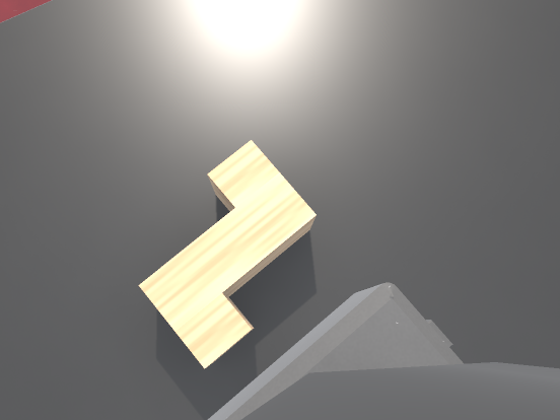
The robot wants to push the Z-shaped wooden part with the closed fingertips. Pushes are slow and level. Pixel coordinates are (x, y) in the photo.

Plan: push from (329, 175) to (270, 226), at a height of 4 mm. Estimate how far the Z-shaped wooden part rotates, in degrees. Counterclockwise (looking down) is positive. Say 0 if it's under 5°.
0
